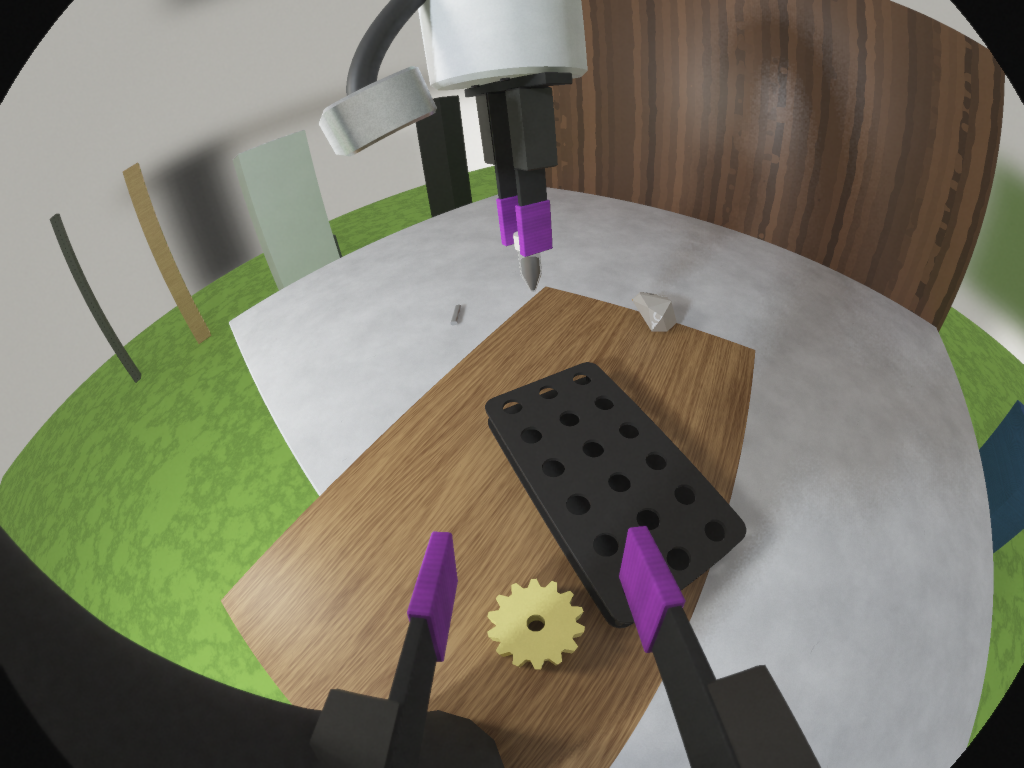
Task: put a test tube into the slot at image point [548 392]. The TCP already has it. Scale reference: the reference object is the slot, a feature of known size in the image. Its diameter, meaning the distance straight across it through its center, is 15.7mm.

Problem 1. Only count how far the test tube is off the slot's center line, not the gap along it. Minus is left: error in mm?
-9 mm

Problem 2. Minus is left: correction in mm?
9 mm

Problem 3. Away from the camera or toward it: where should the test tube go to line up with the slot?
Toward it
